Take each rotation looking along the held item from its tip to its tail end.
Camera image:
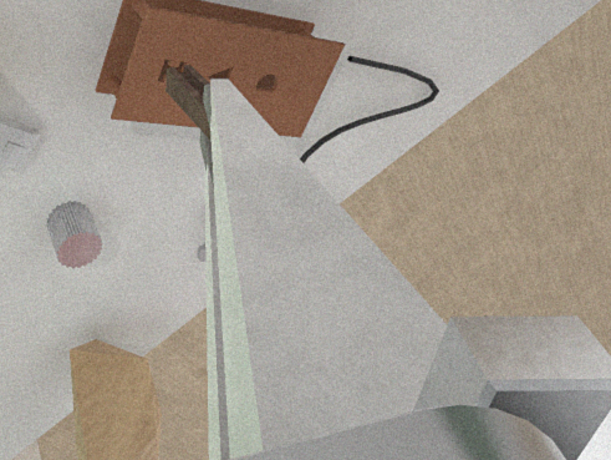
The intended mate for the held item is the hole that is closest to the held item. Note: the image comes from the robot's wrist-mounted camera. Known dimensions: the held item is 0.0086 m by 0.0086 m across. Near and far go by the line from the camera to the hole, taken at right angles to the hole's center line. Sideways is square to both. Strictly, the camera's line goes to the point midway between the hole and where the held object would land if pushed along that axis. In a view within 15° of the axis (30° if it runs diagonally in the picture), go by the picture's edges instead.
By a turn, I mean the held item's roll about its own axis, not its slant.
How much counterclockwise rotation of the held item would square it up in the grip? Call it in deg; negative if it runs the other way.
0
